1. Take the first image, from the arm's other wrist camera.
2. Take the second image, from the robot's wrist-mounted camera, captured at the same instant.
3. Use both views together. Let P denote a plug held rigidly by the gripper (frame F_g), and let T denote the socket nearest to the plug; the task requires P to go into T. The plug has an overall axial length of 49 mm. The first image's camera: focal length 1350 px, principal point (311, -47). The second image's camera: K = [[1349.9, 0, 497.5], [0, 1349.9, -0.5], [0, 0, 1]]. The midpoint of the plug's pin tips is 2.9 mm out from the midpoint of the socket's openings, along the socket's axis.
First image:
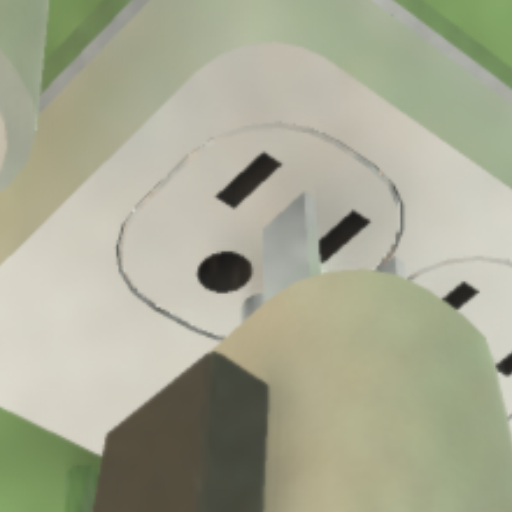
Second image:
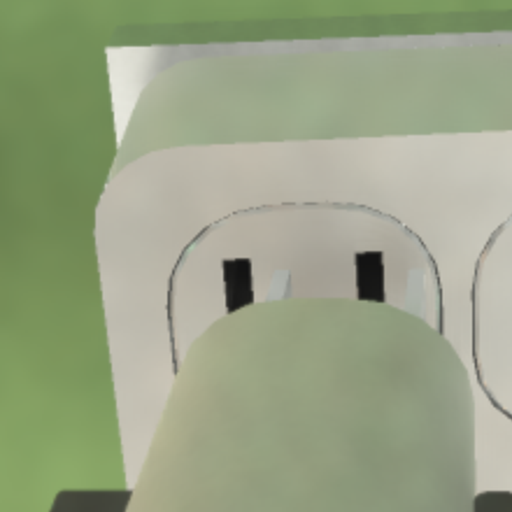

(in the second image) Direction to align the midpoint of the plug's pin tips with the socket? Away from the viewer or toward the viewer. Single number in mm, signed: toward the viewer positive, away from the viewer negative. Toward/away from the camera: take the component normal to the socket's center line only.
-1.1
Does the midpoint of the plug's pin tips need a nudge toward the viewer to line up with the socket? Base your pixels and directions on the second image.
No
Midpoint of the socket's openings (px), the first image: (261, 239)
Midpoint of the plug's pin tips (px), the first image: (300, 273)
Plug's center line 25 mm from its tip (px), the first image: (311, 461)
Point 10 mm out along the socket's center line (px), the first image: (269, 308)
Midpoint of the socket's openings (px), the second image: (307, 333)
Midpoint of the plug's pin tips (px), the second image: (353, 341)
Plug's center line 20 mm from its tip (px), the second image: (329, 482)
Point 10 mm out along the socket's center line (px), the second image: (303, 396)
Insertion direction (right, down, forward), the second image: [-0.09, -0.35, 0.93]
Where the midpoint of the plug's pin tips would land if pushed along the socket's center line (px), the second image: (354, 324)
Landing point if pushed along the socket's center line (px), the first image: (297, 254)
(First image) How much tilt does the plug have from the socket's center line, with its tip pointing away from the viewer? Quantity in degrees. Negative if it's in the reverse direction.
+4
